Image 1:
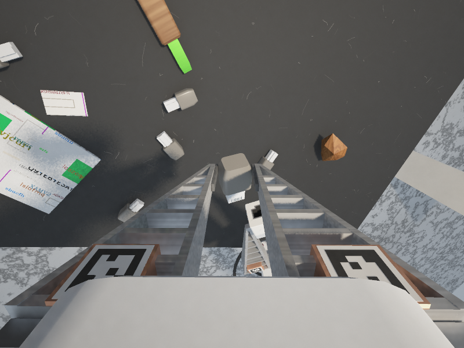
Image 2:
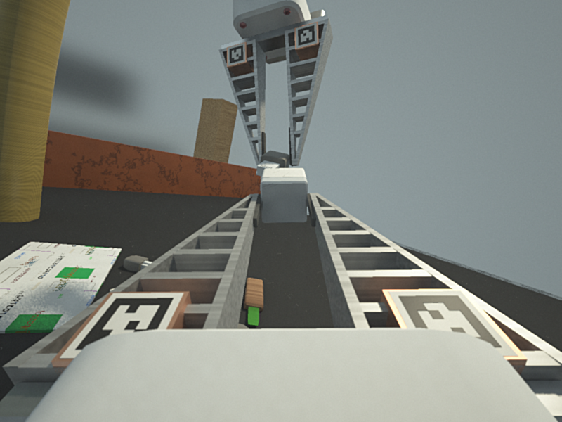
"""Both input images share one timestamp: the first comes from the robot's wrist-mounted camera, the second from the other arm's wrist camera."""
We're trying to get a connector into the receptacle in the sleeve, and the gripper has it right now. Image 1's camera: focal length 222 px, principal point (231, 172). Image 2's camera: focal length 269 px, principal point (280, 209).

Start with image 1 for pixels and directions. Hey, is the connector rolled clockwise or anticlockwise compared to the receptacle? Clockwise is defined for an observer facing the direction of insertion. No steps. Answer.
anticlockwise

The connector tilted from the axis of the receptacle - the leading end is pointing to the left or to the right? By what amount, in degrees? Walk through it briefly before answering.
Leading end at (235, 197)
30 mm back along its center line: (234, 169)
If it were straight, that would be at (221, 172)
The difference has a component of 13.9 px to the right
At about 1.69 px/mm, that's 13.9 / 1.69 = 8.2 mm
Its tail end leans asin(8.2 / 30) = 16° that way, so its leading end points to the left
Answer: 16 degrees left
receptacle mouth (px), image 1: (260, 211)
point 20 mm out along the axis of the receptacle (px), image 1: (255, 199)
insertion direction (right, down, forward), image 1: [0.29, 0.59, 0.75]
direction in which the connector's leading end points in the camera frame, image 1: [0.01, 0.65, 0.76]
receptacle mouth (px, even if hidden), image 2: (283, 186)
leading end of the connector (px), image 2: (264, 172)
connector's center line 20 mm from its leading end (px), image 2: (273, 164)
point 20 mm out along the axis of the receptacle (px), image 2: (283, 176)
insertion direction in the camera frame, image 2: [-0.01, 0.41, -0.91]
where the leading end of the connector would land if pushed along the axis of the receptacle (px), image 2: (261, 187)
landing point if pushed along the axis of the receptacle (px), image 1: (245, 216)

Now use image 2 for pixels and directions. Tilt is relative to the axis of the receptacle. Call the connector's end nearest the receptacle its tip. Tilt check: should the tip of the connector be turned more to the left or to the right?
right

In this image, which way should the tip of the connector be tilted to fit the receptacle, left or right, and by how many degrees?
Right, 16 degrees
